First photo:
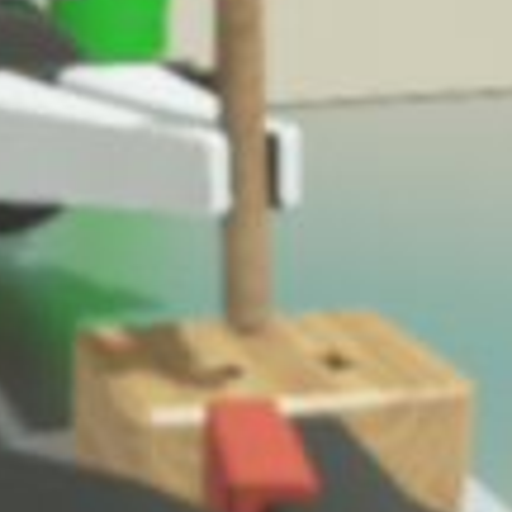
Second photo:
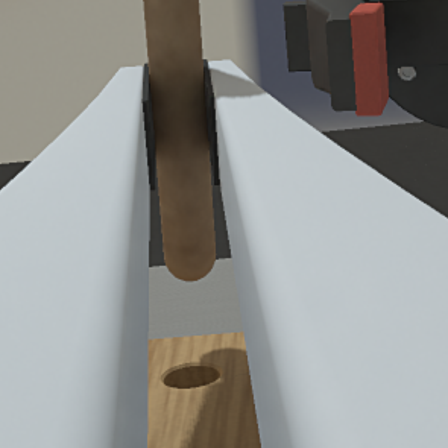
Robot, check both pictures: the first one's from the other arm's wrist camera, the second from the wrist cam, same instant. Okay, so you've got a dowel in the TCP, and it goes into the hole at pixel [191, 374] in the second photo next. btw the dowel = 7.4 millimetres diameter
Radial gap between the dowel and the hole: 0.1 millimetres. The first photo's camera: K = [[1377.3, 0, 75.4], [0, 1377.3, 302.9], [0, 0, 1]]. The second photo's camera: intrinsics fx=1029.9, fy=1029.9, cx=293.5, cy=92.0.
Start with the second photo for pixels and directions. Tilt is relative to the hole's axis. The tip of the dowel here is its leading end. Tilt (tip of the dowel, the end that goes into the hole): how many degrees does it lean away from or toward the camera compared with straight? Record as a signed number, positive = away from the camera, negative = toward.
7°

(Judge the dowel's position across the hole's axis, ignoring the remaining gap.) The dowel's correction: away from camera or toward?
Toward the camera.

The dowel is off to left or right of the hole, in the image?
Right

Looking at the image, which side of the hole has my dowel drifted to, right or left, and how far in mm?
Right, 1 mm

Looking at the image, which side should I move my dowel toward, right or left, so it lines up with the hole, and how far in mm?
Left, 1 mm
